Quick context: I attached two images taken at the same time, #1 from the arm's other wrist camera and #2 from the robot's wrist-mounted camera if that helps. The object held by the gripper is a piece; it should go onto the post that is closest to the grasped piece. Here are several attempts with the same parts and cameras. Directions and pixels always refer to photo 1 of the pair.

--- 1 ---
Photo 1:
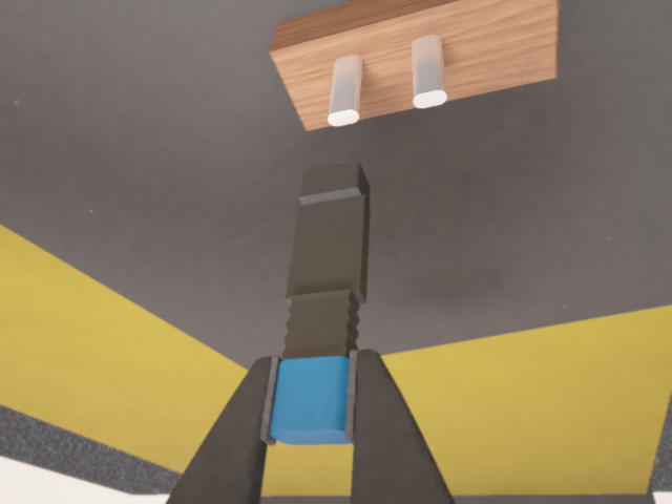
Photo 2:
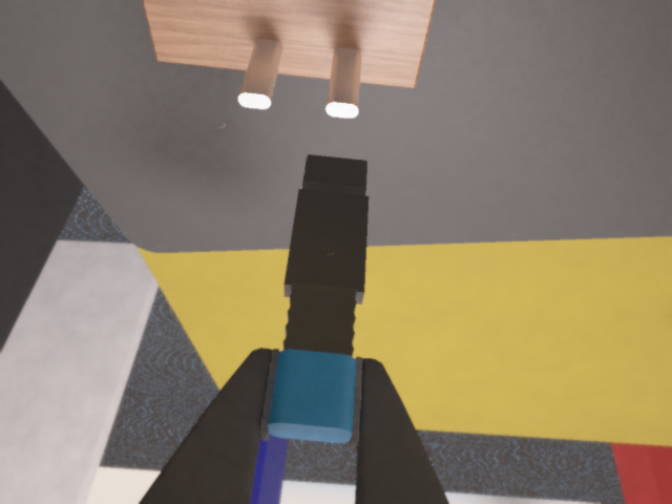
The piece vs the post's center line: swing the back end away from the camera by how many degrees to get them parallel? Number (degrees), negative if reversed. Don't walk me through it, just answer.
0

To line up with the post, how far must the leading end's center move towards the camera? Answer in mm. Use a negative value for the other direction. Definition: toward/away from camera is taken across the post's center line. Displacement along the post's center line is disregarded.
0
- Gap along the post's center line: 30 mm

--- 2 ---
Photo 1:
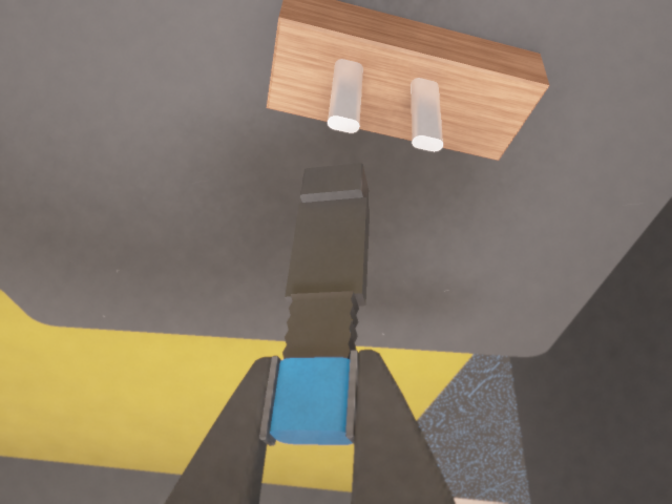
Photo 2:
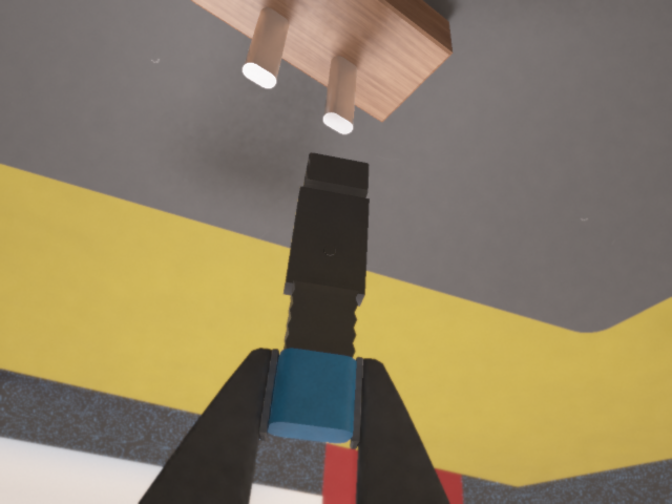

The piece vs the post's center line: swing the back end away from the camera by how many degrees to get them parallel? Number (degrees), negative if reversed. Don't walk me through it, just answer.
0

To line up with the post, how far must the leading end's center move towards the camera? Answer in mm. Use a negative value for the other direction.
2
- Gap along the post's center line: 24 mm

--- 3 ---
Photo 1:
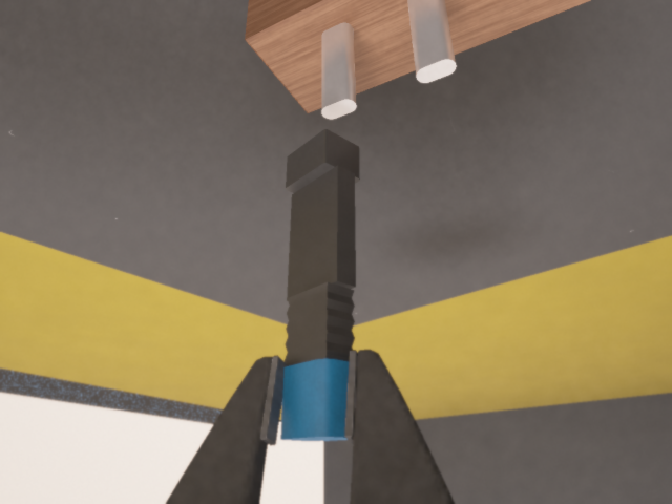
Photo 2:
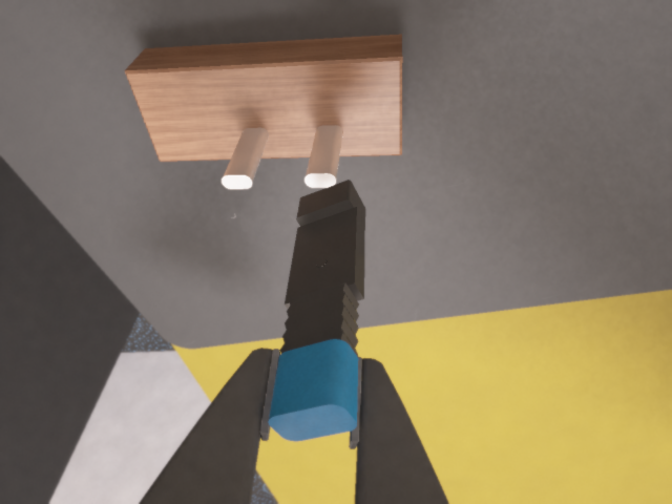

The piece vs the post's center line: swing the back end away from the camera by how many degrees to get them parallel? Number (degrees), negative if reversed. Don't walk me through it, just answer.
-3

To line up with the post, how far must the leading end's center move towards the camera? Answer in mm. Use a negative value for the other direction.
3
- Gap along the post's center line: 13 mm

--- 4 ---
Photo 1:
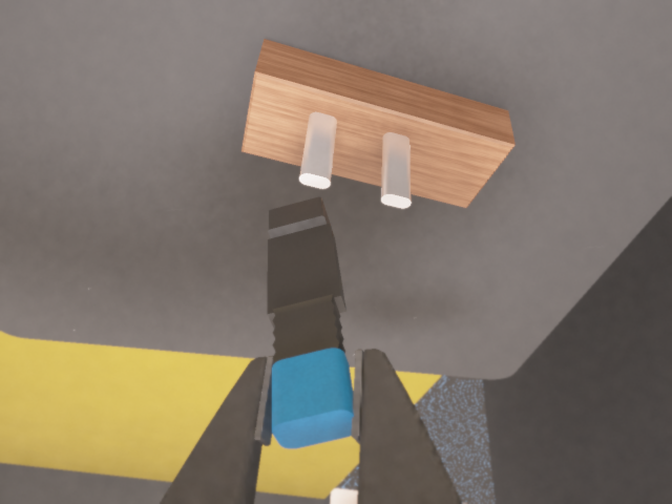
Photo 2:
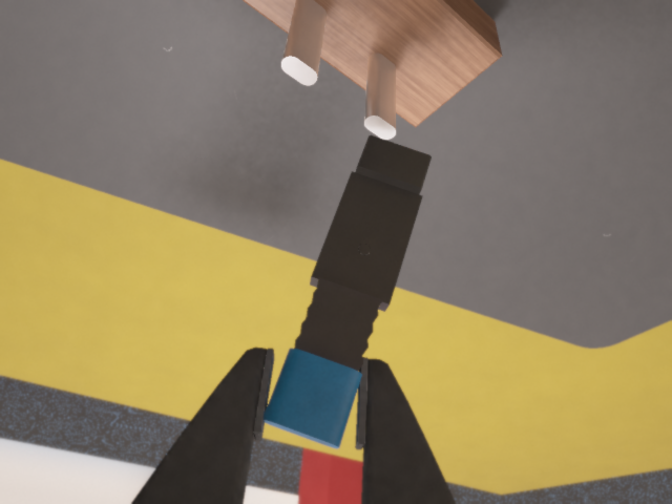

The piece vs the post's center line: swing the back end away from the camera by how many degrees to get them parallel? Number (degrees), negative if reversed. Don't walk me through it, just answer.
16

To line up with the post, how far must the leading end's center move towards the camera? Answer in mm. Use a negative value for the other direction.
4
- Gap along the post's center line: 14 mm

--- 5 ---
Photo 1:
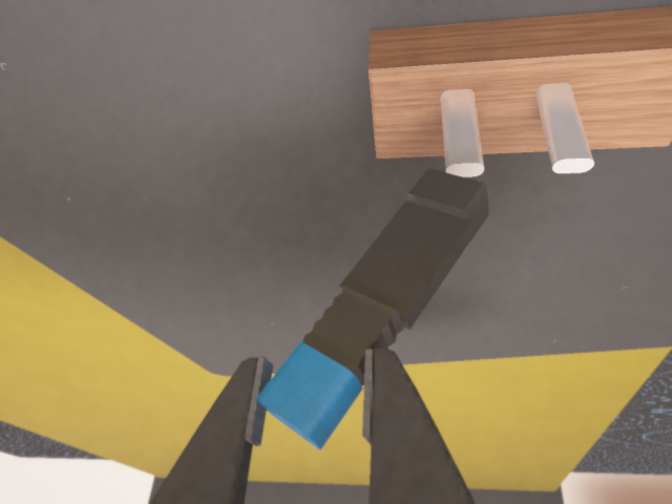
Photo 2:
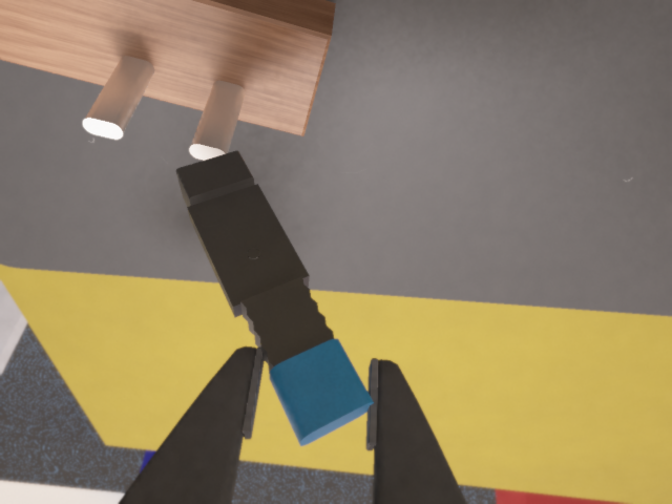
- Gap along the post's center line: 8 mm
